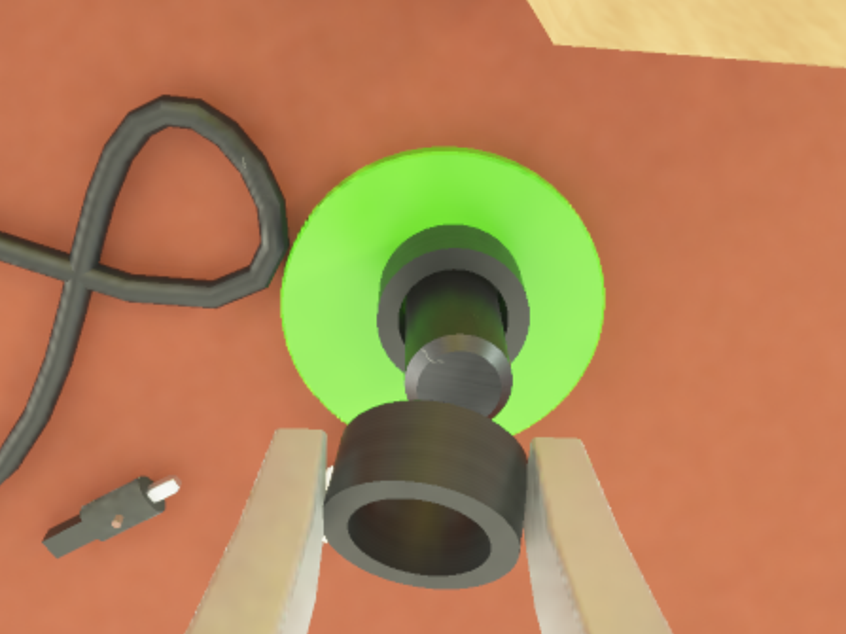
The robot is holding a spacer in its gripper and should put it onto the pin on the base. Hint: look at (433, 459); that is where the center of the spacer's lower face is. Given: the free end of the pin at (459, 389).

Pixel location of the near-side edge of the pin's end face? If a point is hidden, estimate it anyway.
(457, 351)

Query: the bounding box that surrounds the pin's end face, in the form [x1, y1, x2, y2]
[416, 351, 501, 426]

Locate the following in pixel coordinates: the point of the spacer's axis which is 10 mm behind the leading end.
(423, 515)

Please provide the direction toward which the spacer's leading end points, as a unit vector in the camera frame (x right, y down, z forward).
[0.18, -0.78, 0.60]

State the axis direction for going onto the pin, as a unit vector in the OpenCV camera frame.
[0.03, -0.49, 0.87]

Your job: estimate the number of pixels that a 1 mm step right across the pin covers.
6.2

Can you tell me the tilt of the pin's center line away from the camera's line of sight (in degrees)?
28°

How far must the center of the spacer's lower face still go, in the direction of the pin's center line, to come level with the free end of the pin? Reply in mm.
14 mm

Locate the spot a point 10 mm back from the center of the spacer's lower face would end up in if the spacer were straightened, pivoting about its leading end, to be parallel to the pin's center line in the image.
(434, 497)

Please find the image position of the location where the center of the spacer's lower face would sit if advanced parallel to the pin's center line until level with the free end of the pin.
(432, 412)

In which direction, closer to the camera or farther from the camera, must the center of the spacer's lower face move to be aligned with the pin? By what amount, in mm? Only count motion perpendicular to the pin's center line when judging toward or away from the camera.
closer, 4 mm

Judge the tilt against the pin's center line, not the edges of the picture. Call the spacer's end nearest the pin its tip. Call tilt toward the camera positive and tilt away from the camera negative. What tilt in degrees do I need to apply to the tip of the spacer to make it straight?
-22°

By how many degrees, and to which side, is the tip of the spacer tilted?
11° to the right
